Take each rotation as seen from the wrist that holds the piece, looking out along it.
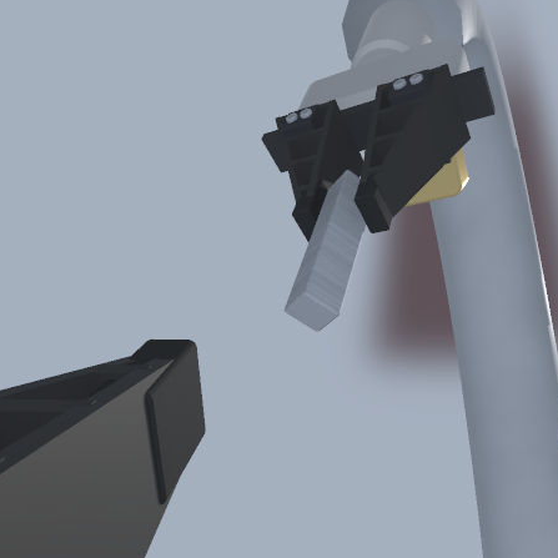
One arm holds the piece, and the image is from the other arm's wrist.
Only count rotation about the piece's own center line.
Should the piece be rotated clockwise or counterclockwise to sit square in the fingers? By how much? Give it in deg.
29.5° counterclockwise
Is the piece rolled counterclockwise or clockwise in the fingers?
clockwise
